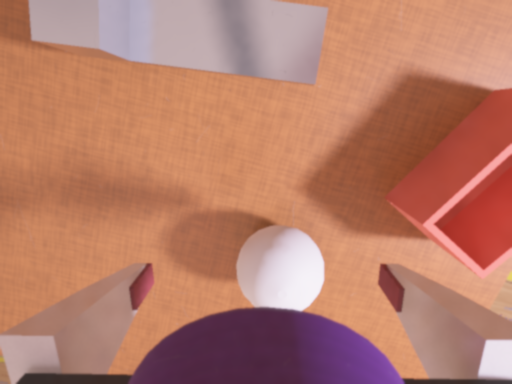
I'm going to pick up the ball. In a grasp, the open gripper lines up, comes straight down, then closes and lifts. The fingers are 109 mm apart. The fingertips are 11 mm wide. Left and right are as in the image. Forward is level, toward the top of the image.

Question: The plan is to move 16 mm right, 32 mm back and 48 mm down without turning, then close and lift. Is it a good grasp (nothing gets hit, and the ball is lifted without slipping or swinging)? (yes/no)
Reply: yes

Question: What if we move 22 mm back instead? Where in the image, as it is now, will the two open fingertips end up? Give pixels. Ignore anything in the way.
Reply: (157, 311) and (373, 312)

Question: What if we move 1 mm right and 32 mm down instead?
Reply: (175, 244) and (360, 244)
